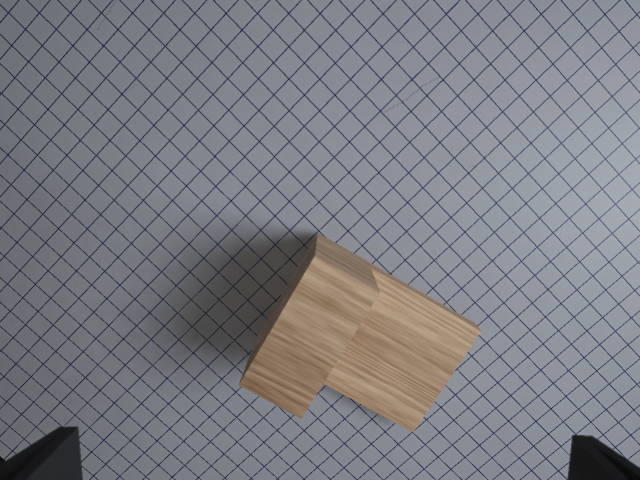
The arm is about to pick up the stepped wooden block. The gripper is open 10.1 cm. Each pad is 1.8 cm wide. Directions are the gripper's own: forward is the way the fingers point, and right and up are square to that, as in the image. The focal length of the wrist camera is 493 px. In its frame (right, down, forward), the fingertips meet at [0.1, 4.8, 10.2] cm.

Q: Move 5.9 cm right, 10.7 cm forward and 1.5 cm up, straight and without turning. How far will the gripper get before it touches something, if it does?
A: About 8.5 cm

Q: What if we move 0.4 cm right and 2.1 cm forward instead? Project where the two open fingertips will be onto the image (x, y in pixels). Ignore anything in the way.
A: [138, 413] and [544, 419]

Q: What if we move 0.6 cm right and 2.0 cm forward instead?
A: [142, 416] and [552, 422]
